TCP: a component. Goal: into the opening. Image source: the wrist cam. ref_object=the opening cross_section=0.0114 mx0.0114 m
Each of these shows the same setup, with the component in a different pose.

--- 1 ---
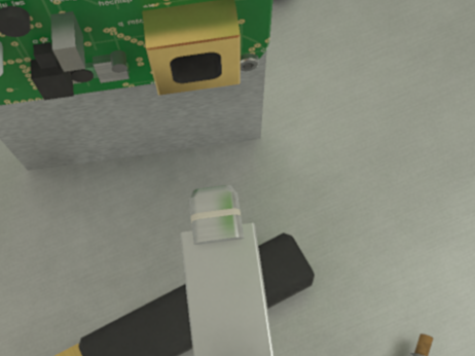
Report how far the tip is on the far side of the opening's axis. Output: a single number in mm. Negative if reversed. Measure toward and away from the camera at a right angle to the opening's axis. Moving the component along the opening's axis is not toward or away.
0.0

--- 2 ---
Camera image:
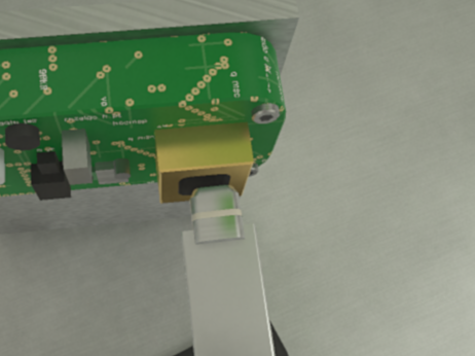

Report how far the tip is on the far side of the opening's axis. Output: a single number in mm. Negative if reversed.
-6.4

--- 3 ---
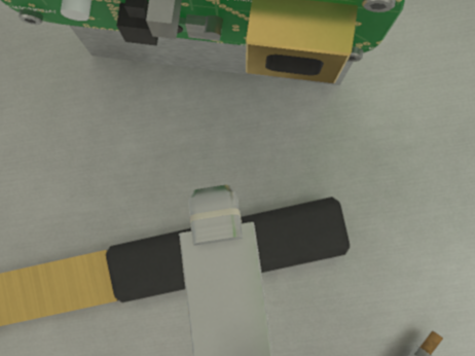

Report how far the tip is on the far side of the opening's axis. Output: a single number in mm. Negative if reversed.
2.9

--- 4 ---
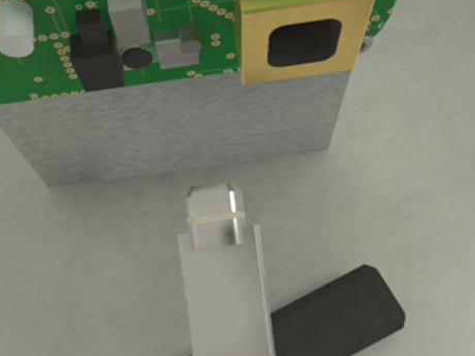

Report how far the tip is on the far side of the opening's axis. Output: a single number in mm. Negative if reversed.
20.9

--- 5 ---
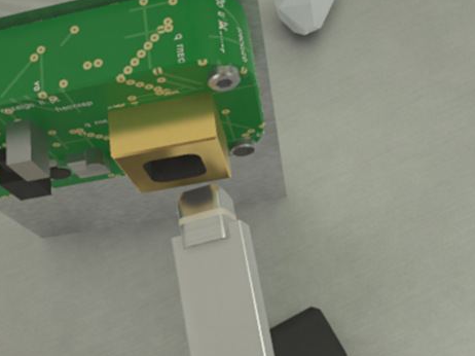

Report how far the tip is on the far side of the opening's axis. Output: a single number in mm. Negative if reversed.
8.5

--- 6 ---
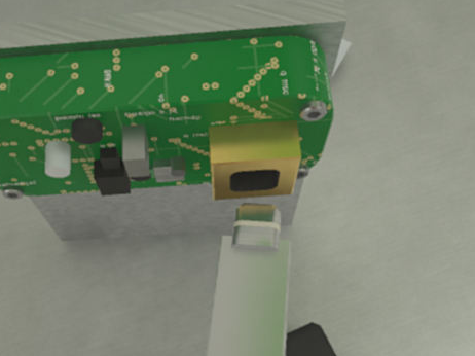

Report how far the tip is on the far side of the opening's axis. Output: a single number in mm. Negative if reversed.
-1.4

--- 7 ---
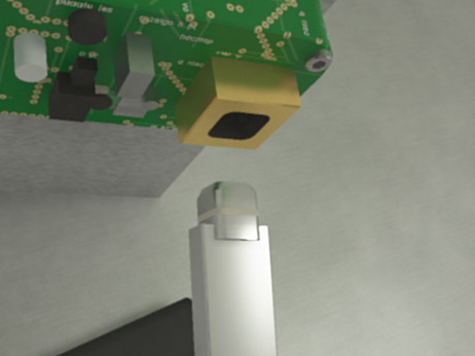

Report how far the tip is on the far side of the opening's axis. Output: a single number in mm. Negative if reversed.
-4.1

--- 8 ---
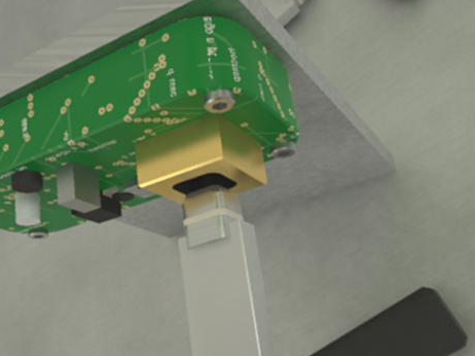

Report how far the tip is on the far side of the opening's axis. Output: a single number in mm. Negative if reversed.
1.5
